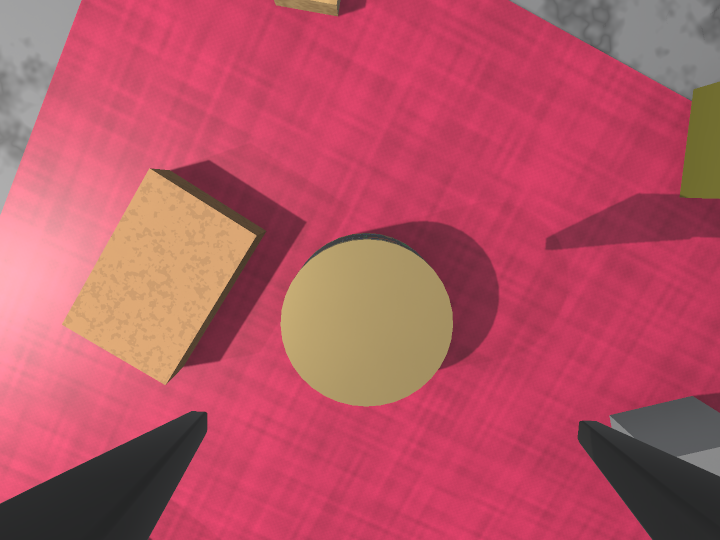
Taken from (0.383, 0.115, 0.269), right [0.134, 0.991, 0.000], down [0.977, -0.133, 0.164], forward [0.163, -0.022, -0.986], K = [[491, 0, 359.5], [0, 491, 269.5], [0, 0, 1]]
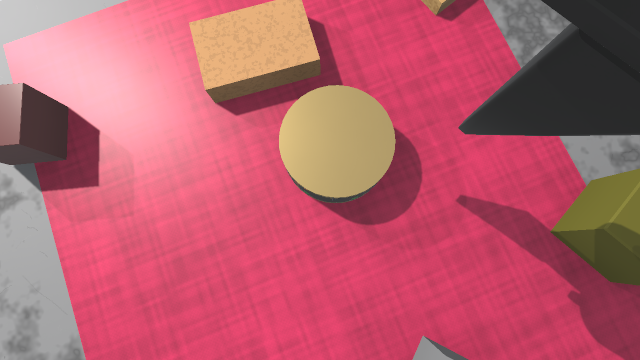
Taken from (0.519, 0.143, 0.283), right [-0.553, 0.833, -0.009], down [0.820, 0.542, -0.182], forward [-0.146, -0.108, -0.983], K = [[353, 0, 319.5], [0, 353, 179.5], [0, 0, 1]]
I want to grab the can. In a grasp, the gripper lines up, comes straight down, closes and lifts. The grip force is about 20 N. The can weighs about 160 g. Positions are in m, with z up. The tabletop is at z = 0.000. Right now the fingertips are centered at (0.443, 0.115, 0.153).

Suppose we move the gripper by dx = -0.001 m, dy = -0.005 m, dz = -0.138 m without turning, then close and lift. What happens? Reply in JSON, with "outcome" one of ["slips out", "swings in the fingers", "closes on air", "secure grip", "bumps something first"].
{"outcome": "secure grip"}

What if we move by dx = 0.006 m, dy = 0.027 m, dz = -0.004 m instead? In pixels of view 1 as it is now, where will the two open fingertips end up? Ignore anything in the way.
(319, 421) and (676, 430)

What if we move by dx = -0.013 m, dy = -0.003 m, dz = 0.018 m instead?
(157, 407) and (600, 418)
